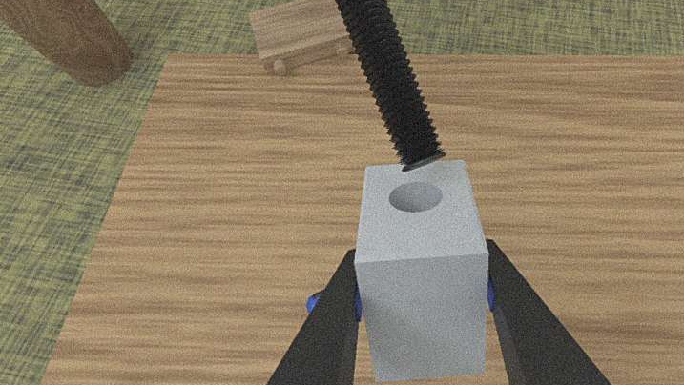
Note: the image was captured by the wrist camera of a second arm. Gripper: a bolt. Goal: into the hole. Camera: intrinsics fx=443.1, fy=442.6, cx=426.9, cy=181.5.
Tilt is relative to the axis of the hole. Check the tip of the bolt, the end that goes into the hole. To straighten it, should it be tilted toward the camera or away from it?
Away from it
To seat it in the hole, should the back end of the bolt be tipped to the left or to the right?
right
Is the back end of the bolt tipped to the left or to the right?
left
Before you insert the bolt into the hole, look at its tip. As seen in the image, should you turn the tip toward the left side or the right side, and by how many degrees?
The left side, 18 degrees
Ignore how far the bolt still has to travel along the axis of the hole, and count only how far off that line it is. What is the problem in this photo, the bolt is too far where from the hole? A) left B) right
B
